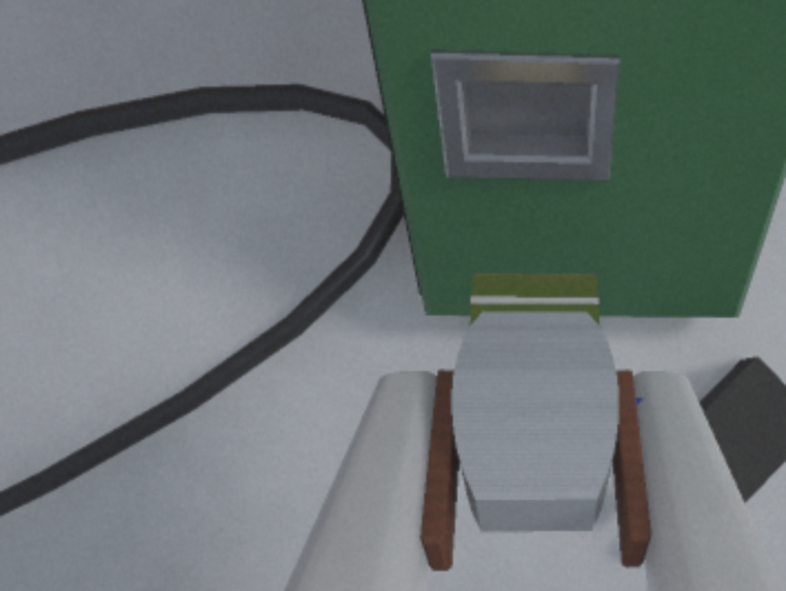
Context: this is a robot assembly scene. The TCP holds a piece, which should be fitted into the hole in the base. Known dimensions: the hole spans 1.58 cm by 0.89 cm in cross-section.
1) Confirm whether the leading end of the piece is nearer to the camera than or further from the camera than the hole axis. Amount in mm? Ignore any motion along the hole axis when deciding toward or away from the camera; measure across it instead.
7.9 mm further
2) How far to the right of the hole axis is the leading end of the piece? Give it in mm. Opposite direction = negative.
0.8
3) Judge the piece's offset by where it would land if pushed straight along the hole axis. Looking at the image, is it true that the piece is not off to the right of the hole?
No
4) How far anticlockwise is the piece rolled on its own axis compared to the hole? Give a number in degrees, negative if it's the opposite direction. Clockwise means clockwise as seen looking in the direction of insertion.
0
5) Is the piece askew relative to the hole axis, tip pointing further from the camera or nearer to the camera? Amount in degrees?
4° nearer
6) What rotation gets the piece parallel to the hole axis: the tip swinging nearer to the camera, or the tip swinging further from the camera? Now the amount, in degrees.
4° further
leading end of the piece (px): [535, 295]
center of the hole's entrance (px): [527, 123]
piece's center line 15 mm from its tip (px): [535, 399]
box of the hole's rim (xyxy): [461, 84, 592, 159]
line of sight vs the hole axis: 28°
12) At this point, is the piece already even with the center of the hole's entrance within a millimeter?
no
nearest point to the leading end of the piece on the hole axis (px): [527, 237]
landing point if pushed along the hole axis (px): [534, 182]
